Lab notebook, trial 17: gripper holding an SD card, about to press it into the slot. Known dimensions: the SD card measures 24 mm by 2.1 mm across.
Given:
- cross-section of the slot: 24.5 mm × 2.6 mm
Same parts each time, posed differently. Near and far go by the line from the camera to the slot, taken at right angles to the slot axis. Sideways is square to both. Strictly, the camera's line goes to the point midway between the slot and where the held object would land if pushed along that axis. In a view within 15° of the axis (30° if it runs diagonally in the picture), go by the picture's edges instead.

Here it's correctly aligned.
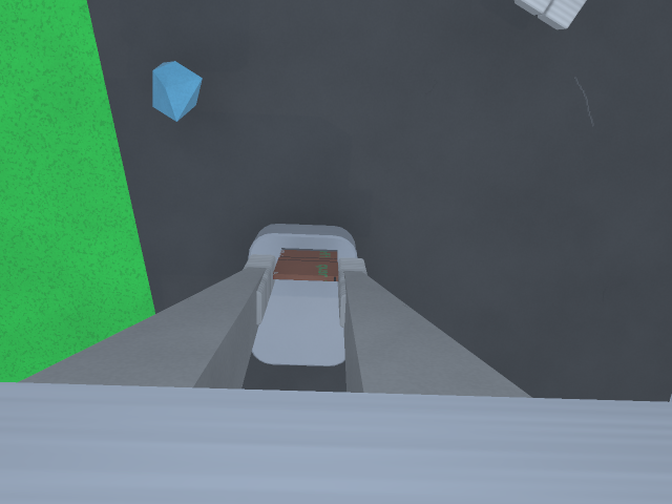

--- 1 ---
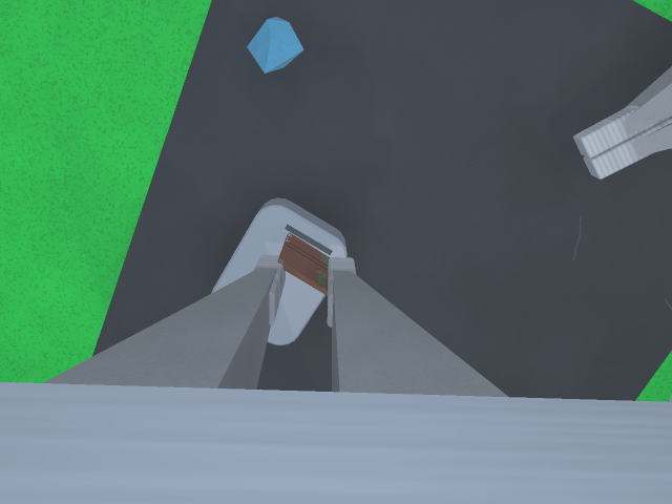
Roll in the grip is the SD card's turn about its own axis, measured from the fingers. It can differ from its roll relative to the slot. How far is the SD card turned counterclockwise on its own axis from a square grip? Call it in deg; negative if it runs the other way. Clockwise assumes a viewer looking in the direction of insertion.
-31
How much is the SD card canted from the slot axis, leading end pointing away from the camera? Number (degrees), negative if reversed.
-5
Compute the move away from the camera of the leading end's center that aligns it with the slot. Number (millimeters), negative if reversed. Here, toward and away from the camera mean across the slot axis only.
+0.8
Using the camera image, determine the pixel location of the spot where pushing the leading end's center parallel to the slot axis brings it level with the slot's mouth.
(313, 238)
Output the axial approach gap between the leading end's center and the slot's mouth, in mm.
16.6 mm

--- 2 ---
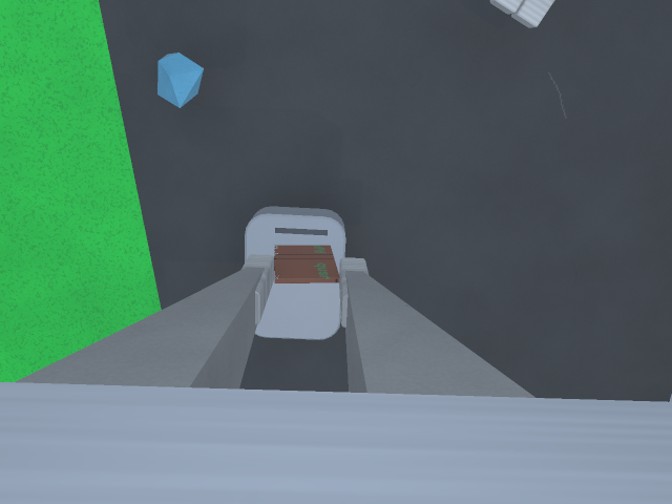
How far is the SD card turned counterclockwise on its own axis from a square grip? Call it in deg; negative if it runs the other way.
0
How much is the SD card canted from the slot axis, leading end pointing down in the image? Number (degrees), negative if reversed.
-7
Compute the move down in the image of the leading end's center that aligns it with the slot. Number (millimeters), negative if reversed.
-1.8
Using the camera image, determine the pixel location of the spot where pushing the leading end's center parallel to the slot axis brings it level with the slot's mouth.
(304, 235)
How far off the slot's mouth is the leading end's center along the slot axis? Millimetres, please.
Unclear from nearly end-on: roughly 9 to 32 mm. A side view would help.

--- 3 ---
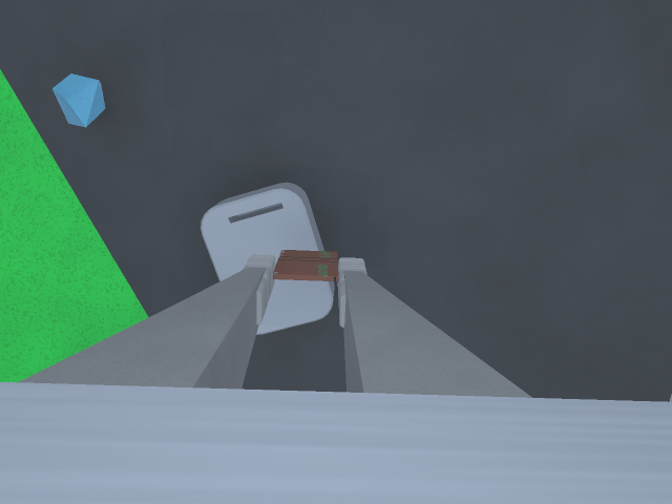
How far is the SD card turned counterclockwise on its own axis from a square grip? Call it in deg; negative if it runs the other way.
0
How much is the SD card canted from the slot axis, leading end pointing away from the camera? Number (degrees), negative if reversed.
+1
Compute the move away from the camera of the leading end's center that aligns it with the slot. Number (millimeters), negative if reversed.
-2.3
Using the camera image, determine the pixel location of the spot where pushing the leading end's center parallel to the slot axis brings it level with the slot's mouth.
(310, 249)
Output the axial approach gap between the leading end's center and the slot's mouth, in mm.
5.0 mm
